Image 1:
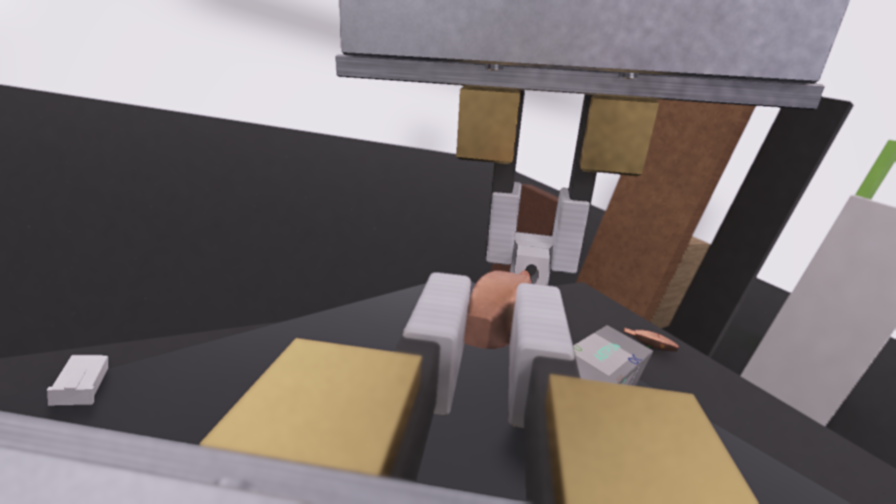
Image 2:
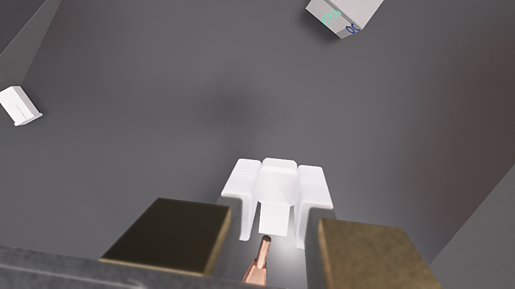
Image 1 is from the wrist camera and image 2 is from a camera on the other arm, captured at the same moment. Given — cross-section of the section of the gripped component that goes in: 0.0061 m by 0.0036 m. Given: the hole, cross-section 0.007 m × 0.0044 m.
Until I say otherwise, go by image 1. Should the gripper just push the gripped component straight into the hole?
Not yet. Swing the gripped component's rear end 9° to the right and 8° further from the camera, pivoting on its tip. Shift the gripped component 1.9 mm to the right. Then push it straight in.
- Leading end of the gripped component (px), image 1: (523, 280)
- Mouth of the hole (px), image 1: (530, 275)
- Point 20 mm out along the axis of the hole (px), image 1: (530, 300)
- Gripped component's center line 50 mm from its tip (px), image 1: (478, 330)
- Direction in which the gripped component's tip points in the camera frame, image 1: [0.33, -0.13, 0.94]
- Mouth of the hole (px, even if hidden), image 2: (273, 226)
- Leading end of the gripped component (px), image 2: (266, 238)
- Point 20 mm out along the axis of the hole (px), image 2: (268, 274)
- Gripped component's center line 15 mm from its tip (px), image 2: (256, 275)
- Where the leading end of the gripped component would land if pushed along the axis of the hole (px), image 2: (268, 225)
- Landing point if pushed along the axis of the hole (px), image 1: (524, 274)
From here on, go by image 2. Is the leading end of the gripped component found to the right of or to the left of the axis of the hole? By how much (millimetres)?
Left, 1.9 mm
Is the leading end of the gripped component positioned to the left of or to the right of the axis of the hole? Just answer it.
Left
